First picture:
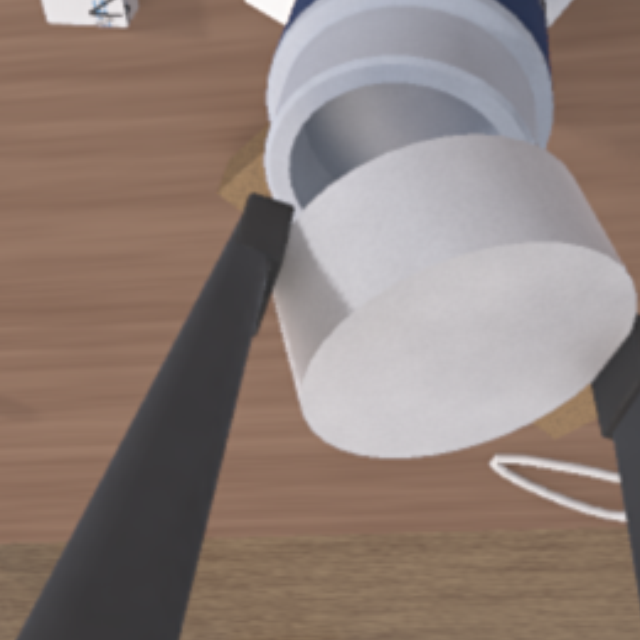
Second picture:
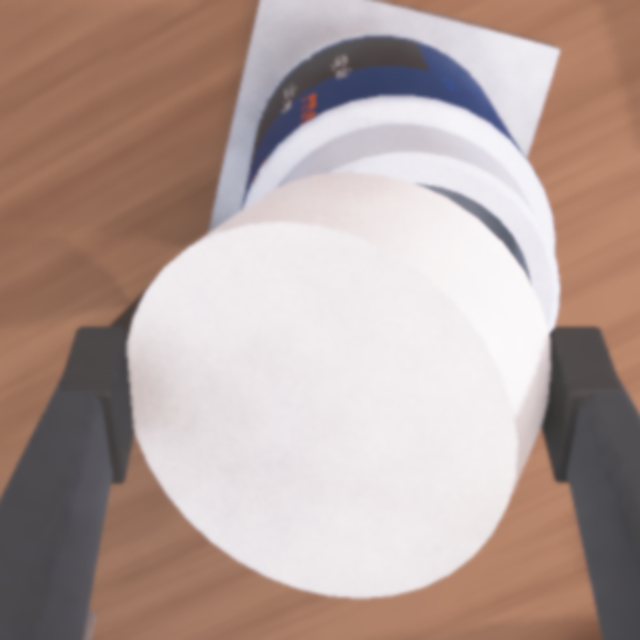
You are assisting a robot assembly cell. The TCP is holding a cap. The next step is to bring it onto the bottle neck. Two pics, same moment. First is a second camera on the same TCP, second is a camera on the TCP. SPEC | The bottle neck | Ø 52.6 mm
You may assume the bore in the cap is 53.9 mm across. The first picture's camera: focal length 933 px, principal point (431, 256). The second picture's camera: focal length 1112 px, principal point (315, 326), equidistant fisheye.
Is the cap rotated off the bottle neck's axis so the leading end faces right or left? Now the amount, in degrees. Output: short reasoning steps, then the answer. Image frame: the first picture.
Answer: Leading end at (430, 255)
20 mm back along its center line: (466, 345)
If it were straight, that would be at (424, 338)
The difference has a component of 43.7 px right
At about 6.11 px/mm, that's 43.7 / 6.11 = 7.2 mm
Its rear end leans asin(7.2 / 20) = 21° that way, so its leading end points left
=> 21 deg left
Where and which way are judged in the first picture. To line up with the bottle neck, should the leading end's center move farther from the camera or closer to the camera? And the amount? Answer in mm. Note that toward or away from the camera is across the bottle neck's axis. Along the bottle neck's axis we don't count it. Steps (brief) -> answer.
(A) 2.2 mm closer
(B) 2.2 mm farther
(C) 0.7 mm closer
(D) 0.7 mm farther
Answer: The first picture: leading end at (430, 255), bottle neck at (401, 180)
The second picture: leading end at (367, 352), bottle neck at (405, 305)
Let g be the gap along the axis, d the offset away from the first picture's camera, and s the offset to the right in the first picture
s ≈ 6.8 mm
In the first picture it looks 12.6 mm out along the axis: 0.61 g + 0.79 d - 0.02 s = 12.6
In the second picture it looks 6.0 mm out along the axis: 0.42 g - 0.91 d + 0.07 s = 6.0
Solving: g = 18.0 mm, d = 2.2 mm
=> A
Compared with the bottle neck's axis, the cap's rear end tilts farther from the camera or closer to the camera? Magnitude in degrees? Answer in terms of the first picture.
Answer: 6 deg farther
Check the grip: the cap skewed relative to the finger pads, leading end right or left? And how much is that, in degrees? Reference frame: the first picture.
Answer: 22 deg left
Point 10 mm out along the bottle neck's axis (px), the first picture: (397, 213)
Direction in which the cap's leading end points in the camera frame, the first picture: [-0.30, -0.74, 0.61]
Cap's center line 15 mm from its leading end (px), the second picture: (331, 396)
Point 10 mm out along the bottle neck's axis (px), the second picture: (410, 331)
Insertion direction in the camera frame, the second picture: [0.00, -0.43, 0.90]
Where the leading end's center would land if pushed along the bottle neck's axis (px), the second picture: (362, 303)
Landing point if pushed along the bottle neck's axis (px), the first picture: (435, 192)
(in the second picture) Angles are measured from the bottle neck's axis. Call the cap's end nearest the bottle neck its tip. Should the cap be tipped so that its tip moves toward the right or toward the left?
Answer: Its tip should move toward the left.
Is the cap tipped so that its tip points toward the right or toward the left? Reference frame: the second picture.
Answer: Its tip points toward the right.
